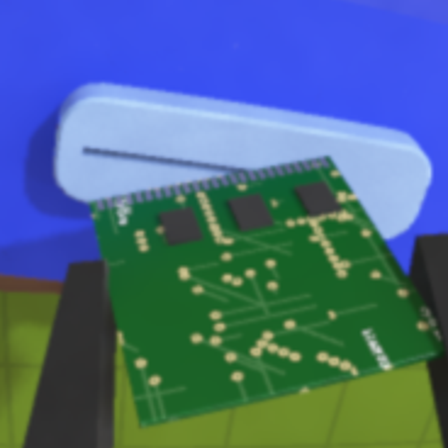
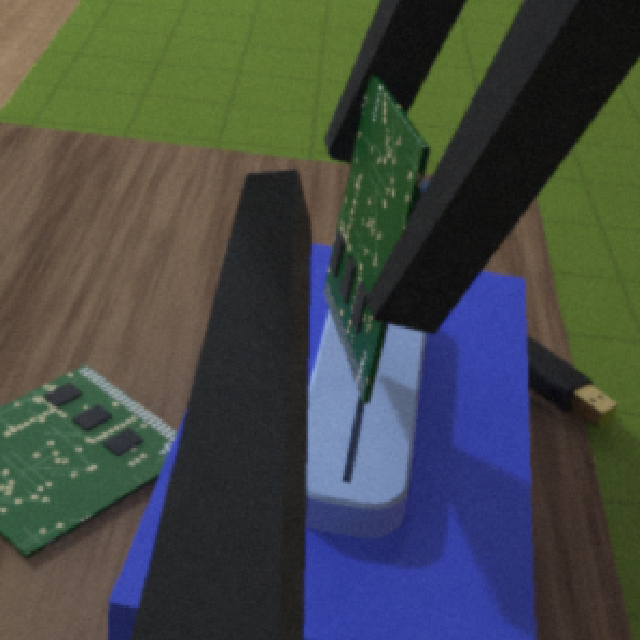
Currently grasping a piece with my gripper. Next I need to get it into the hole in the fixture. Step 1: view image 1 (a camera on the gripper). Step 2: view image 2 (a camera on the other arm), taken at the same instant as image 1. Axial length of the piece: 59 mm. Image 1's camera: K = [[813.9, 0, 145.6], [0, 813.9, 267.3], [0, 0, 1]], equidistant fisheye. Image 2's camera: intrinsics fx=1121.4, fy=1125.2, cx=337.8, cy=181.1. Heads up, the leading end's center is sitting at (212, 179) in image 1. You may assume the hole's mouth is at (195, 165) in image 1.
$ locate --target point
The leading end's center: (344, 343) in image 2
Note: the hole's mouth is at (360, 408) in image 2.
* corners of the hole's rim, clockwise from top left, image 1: (83, 147), (302, 177), (300, 184), (82, 155)
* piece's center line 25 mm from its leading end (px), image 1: (244, 254)
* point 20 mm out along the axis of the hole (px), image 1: (205, 209)
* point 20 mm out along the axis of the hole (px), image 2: (370, 340)
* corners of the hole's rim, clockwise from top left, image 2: (367, 345), (375, 347), (351, 482), (342, 480)
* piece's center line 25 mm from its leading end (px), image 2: (365, 247)
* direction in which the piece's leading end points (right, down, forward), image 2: [-0.20, 0.92, 0.33]
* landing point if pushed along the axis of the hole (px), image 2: (336, 403)
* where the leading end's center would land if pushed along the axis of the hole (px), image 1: (202, 142)
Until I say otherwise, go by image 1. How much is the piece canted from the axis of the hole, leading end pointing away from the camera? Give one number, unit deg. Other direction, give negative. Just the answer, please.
-7
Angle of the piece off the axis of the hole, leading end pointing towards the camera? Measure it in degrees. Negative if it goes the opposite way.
+7
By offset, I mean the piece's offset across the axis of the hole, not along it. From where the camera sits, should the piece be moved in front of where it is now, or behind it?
behind
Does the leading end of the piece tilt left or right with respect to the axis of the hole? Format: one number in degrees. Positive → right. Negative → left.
-6
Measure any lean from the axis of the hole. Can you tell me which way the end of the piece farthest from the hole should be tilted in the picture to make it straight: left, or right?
Left
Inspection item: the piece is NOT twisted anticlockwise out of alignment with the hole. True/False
False
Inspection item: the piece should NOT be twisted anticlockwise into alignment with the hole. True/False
True
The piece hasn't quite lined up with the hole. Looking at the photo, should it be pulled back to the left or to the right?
It should be pulled back to the left.
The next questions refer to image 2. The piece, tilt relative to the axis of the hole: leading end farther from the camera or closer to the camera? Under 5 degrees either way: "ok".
closer
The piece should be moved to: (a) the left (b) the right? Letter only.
b
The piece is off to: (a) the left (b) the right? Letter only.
a
